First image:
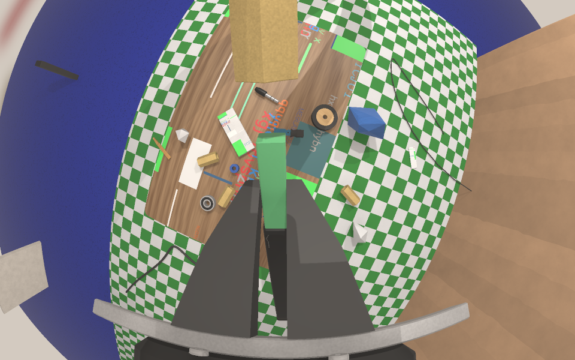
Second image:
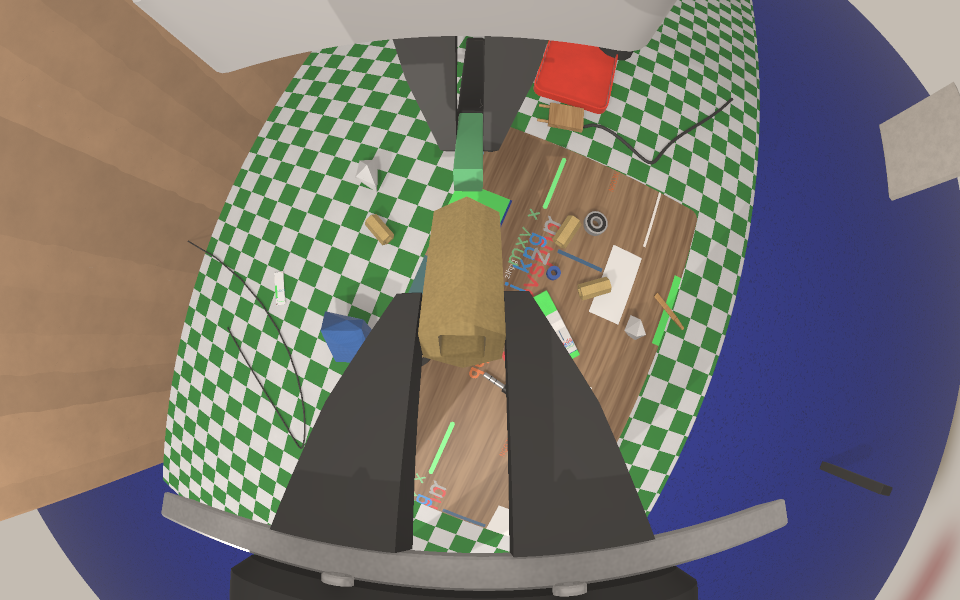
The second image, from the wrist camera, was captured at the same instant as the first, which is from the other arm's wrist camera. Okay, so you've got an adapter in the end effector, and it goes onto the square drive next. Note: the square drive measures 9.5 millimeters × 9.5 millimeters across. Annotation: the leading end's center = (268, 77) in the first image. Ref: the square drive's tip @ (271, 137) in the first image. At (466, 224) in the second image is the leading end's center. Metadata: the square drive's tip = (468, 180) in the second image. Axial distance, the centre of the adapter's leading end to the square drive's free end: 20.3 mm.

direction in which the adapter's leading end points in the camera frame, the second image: [0.00, -0.80, 0.60]
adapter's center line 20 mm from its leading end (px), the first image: (265, 13)
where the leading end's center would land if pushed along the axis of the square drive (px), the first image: (270, 137)
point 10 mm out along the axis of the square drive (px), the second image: (467, 200)
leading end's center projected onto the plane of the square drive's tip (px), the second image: (468, 180)
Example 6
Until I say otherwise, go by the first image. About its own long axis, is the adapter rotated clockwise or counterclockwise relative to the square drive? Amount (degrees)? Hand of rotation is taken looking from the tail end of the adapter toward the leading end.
clockwise, 1 deg
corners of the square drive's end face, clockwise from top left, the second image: (452, 168), (483, 168), (482, 191), (454, 191)
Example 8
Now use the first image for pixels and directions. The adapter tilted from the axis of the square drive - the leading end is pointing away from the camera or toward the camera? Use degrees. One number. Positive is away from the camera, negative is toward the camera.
5
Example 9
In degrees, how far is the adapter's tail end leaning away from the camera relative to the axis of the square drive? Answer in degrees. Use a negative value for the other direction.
-5
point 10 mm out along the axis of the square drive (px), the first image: (269, 108)
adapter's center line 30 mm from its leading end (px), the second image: (463, 311)
